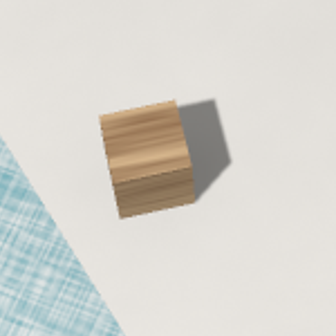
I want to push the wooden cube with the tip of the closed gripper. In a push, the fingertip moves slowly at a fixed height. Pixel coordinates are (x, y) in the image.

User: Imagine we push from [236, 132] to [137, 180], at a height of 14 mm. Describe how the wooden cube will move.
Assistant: It slides, and turns clockwise by about 35° (seen from above).
